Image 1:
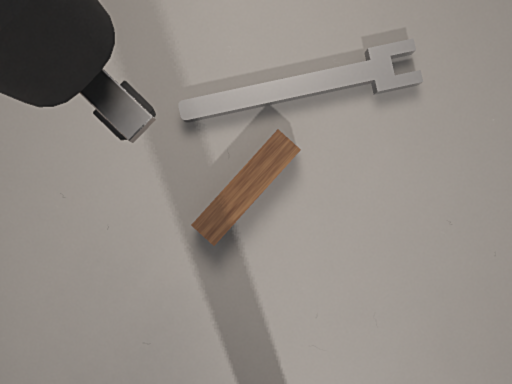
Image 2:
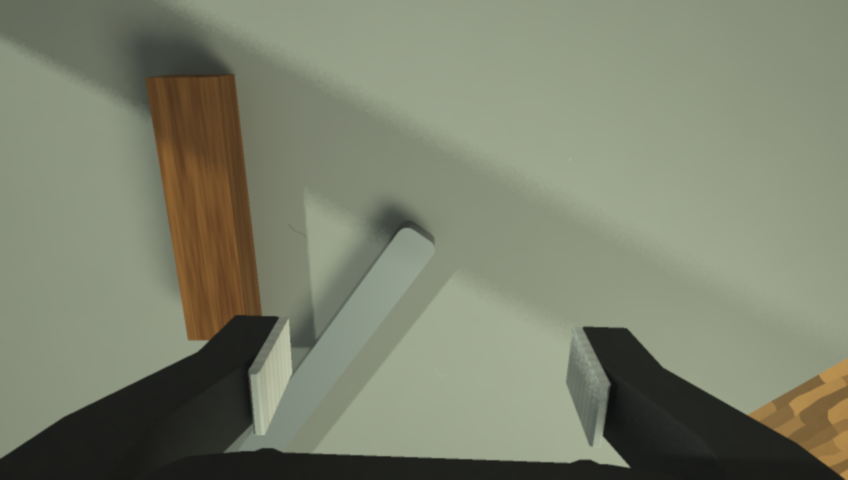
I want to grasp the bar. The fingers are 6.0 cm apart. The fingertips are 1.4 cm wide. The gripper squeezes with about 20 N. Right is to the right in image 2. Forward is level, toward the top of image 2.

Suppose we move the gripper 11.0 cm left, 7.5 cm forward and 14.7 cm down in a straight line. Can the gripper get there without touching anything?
Yes
